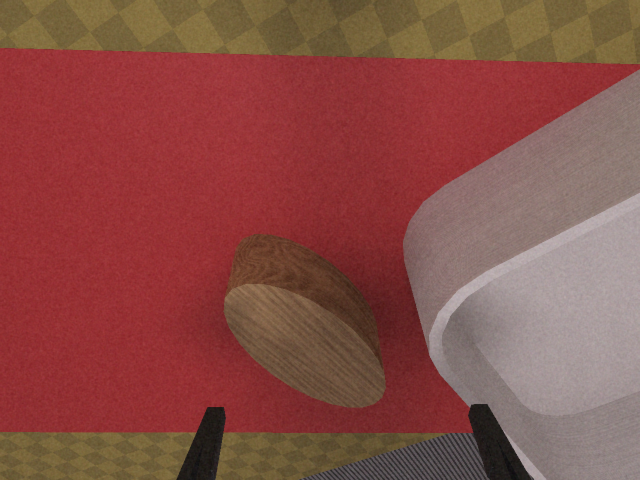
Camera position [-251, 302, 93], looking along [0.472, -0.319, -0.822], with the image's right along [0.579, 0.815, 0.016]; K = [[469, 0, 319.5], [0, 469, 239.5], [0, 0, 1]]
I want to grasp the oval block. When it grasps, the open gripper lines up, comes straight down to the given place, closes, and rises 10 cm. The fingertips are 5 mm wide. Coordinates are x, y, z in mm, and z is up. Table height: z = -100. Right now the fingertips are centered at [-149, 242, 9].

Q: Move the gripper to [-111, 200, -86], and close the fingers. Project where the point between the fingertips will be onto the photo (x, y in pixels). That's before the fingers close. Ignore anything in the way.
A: [309, 318]

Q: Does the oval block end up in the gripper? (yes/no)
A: yes

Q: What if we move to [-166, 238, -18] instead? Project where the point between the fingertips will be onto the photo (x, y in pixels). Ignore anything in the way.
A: [305, 315]

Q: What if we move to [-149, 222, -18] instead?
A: [296, 364]

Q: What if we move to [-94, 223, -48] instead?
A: [371, 377]

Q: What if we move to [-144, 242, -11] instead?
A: [352, 366]

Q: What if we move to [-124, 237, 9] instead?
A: [379, 455]
